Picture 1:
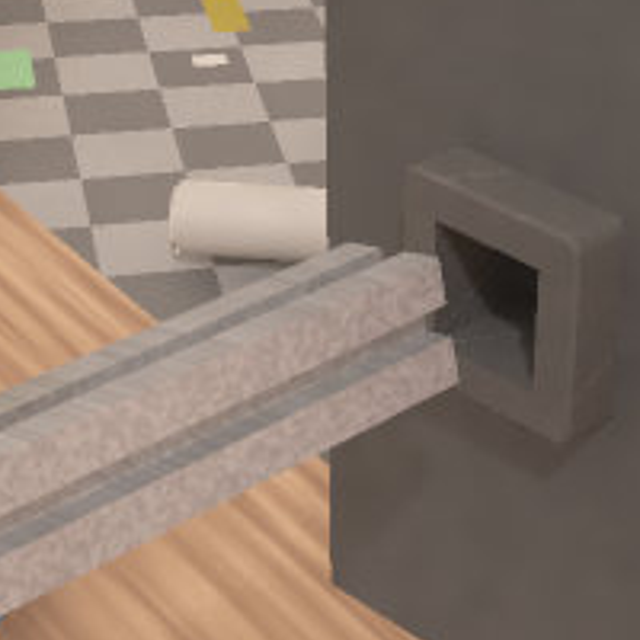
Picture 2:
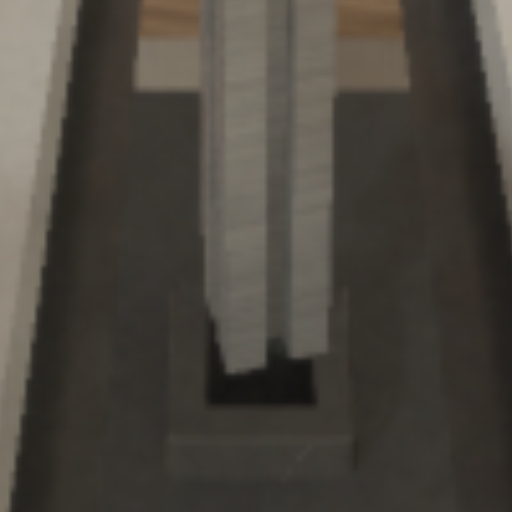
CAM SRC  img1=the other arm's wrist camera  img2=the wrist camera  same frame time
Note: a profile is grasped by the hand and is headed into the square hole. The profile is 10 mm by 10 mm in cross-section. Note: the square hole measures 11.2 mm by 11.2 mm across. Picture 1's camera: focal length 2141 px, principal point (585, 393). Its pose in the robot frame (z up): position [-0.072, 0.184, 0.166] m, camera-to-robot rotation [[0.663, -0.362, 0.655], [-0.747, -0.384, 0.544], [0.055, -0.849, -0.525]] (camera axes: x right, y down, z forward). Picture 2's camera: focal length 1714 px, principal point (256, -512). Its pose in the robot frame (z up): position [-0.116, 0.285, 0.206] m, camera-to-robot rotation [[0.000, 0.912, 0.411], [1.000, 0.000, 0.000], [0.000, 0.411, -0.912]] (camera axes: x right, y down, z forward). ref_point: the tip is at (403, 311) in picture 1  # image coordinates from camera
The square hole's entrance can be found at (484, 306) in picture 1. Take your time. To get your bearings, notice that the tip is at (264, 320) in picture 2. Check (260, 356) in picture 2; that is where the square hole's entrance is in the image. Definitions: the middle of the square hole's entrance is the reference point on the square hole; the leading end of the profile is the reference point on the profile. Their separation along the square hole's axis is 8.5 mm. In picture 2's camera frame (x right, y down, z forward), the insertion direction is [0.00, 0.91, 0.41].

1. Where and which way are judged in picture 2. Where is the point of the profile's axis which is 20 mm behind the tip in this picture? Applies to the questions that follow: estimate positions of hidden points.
(265, 169)
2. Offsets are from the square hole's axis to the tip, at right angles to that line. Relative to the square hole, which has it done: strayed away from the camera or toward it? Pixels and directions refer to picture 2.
toward
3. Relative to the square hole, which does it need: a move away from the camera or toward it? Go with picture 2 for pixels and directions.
away
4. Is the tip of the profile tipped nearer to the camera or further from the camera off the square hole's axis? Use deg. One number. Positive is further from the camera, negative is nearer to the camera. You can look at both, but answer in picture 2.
0
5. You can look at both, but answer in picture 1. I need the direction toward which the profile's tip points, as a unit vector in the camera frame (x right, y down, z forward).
[0.66, -0.36, 0.66]
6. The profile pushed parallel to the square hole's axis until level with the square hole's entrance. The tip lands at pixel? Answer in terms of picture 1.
(481, 275)
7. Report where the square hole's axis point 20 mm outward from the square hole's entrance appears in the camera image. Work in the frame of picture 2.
(260, 213)
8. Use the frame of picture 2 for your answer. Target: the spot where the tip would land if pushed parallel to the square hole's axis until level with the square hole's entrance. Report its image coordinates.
(264, 380)
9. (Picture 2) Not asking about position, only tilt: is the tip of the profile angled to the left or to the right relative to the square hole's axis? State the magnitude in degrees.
0°
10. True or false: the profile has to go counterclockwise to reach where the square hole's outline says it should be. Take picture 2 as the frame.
False.
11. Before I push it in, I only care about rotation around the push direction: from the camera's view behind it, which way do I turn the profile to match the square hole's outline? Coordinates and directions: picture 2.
Clockwise
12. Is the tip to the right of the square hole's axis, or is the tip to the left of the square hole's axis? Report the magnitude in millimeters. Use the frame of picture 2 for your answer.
0.4 mm right
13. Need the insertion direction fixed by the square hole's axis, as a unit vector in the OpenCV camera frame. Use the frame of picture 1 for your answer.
[0.66, -0.36, 0.66]
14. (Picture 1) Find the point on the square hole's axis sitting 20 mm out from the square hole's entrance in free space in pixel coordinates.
(294, 398)
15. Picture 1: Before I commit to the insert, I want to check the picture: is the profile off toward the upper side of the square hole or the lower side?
It's off toward the upper side in the picture.
